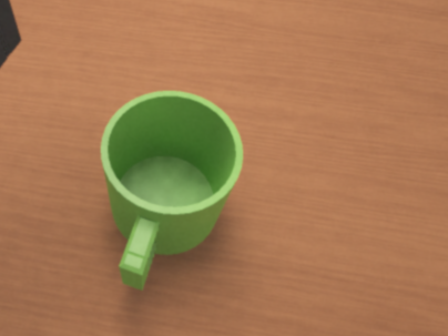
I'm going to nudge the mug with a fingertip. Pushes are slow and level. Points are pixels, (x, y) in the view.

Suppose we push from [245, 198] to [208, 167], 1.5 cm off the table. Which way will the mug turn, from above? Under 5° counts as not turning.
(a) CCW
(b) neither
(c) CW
a
